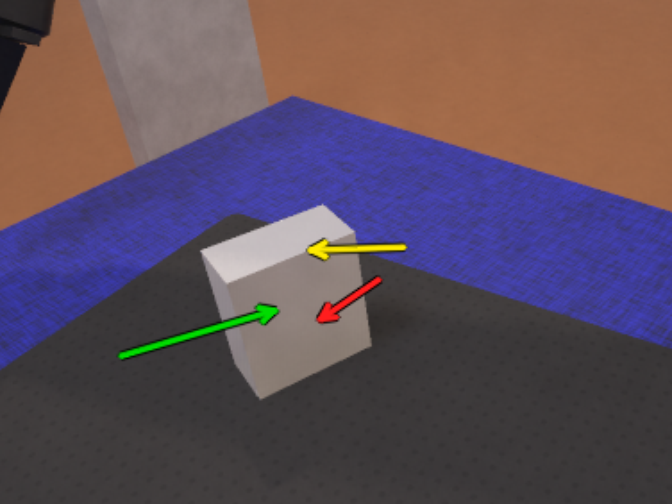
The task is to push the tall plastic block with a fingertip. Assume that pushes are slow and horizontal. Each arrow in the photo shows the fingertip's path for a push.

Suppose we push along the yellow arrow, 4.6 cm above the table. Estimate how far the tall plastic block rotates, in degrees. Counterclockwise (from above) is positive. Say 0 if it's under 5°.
19
